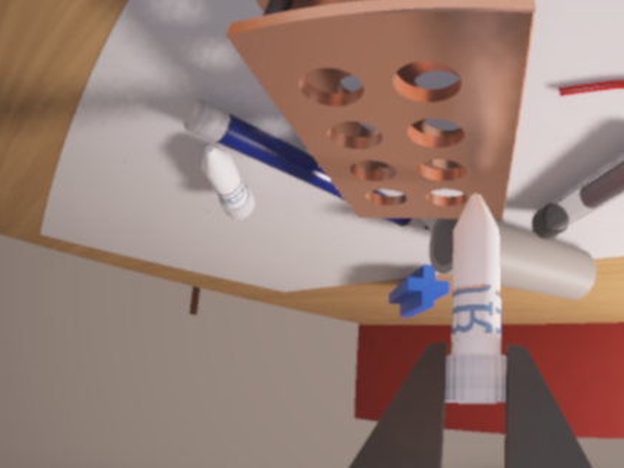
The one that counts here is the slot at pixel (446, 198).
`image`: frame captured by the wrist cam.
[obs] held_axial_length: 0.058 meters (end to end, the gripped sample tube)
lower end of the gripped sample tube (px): (476,196)
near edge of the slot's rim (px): (446,189)
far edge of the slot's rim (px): (447,205)
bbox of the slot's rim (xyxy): [425, 189, 467, 205]
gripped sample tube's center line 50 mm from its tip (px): (476,371)
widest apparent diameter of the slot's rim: 42 px
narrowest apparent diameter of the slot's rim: 16 px
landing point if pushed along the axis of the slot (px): (476,183)
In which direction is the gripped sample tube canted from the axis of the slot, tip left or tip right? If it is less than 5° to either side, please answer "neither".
neither
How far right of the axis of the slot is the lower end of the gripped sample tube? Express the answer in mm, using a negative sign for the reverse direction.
8.8
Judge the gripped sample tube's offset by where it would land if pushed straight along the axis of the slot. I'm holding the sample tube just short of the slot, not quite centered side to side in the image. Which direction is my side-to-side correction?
Leftward.
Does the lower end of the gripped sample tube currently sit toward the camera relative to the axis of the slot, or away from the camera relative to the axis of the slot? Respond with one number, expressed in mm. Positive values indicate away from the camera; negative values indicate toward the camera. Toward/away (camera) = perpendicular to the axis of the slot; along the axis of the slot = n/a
-12.3
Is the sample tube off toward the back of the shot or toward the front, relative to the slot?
Toward the front
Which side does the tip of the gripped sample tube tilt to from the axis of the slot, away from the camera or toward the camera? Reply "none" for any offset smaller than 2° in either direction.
away
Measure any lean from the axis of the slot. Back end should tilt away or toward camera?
away
